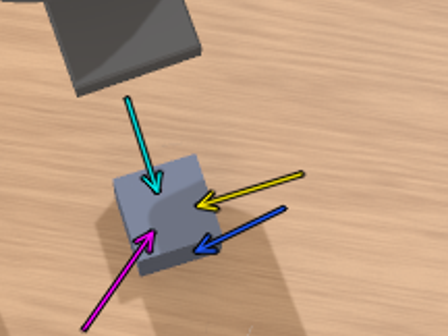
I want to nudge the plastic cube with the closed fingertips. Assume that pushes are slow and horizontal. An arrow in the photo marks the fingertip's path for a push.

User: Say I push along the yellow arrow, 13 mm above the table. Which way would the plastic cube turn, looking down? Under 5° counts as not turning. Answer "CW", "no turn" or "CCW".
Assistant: no turn
